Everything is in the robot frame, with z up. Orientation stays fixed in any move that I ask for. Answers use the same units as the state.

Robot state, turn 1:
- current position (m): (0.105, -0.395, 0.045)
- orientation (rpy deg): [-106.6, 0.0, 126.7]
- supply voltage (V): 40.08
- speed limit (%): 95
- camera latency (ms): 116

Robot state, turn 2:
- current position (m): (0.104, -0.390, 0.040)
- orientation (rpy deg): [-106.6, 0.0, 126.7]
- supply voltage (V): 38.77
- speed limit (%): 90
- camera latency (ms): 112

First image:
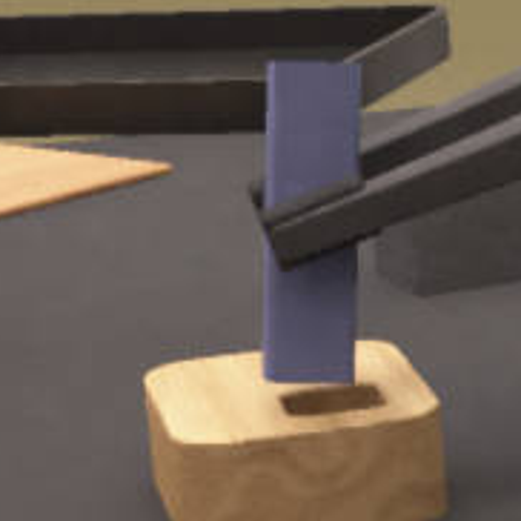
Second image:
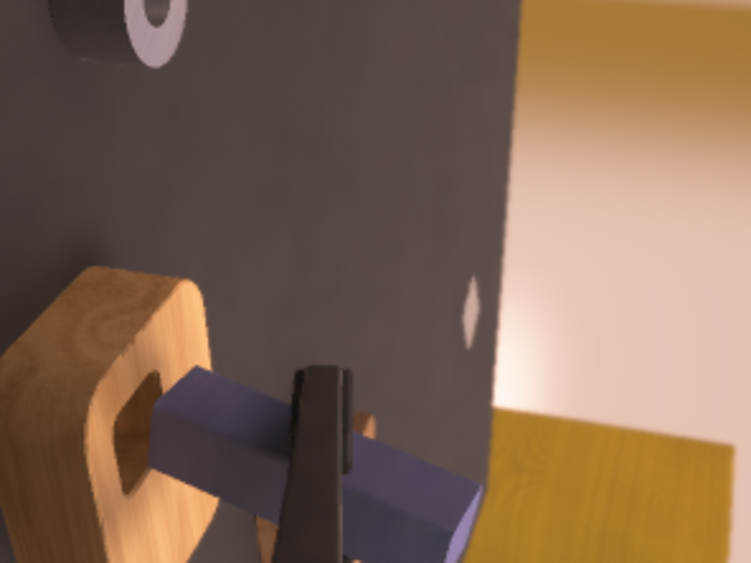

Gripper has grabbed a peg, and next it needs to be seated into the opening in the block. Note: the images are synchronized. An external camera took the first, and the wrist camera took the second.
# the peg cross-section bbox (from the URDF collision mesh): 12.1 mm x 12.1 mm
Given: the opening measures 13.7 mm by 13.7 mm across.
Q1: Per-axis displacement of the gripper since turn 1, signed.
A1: (-0.001, 0.005, -0.005)
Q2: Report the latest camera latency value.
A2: 112 ms
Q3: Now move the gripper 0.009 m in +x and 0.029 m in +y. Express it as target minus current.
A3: (0.009, 0.029, 0.000)
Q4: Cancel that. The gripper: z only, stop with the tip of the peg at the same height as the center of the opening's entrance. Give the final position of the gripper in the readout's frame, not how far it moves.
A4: (0.104, -0.390, 0.037)
